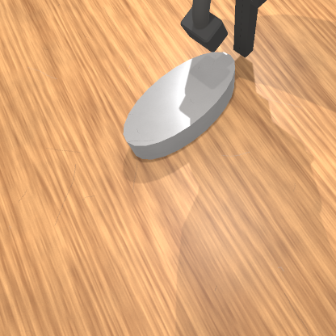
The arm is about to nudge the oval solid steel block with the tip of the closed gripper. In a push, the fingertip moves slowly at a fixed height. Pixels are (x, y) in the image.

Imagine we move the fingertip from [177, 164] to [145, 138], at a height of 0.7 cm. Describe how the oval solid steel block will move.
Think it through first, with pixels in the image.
In the image, it goes mostly left.
The center of mass is at [183, 104]. Projected to the push's height, it's at [184, 109].
The push's line passes below the center of mass.
Pushing left, below the center of mass, turns it clockwise.
Answer: It slides, and turns clockwise by about 25° (seen from above).
